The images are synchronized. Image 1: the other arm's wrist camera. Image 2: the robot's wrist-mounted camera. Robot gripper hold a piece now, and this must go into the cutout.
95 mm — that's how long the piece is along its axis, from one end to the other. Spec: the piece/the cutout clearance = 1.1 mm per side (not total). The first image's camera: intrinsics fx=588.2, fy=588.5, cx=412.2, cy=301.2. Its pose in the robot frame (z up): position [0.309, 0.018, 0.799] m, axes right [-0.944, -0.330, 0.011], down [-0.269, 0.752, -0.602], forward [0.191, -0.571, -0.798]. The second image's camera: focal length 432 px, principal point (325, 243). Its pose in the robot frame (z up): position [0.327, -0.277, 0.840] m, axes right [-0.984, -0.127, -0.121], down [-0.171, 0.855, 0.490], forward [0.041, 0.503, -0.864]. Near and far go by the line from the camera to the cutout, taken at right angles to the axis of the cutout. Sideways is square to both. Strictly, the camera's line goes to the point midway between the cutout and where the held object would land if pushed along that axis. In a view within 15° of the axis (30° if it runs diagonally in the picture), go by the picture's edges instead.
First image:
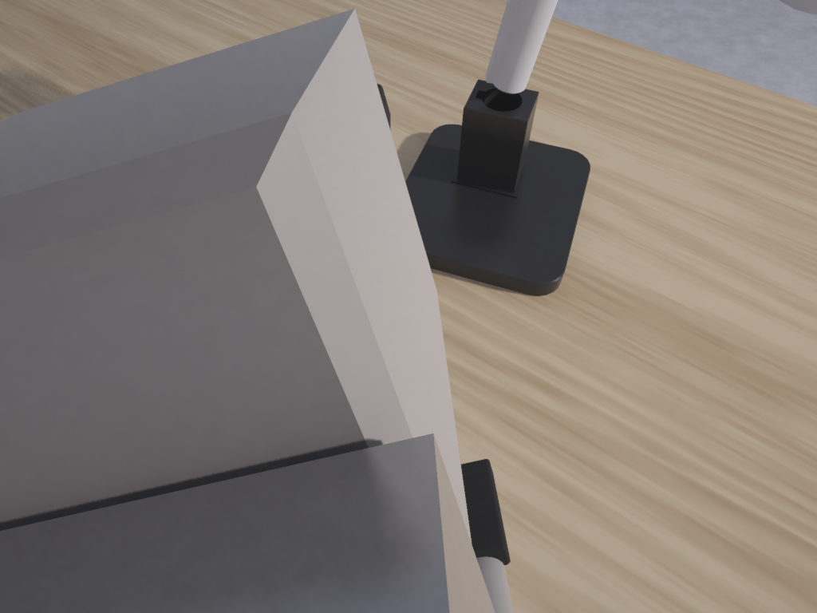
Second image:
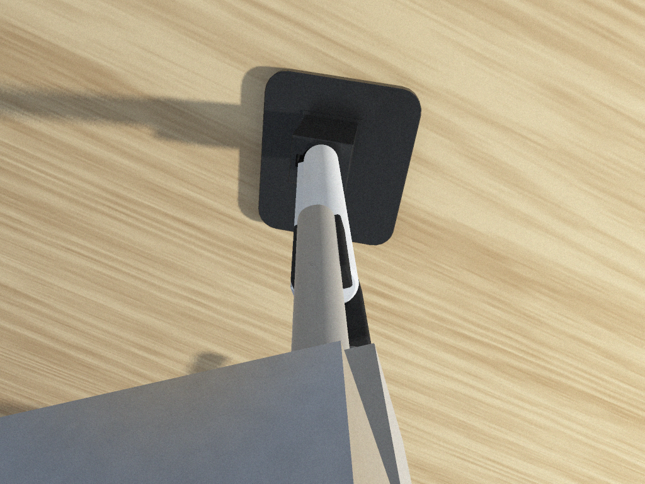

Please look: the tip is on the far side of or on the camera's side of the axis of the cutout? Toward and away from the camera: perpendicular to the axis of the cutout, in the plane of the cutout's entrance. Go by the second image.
Camera's side
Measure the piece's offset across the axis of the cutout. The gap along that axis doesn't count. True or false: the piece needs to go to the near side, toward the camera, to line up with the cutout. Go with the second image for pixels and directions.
False
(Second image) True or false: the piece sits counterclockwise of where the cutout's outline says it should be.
True.
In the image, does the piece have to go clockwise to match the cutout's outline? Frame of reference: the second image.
Yes.
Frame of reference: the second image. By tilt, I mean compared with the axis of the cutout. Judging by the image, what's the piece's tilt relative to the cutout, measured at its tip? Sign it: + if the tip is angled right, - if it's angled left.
-9°
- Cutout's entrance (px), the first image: (502, 99)
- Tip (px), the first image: (508, 83)
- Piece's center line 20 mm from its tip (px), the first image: (522, 41)
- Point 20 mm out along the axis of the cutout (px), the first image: (508, 56)
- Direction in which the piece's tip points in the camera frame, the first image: [-0.16, 0.55, 0.82]
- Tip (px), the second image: (321, 160)
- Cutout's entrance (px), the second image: (319, 164)
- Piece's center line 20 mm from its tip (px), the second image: (322, 177)
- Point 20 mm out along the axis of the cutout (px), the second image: (313, 179)
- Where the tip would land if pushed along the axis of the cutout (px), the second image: (322, 156)
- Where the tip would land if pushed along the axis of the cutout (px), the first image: (506, 94)
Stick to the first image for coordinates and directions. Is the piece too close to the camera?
No.
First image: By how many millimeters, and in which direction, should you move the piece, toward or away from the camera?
4 mm toward the camera
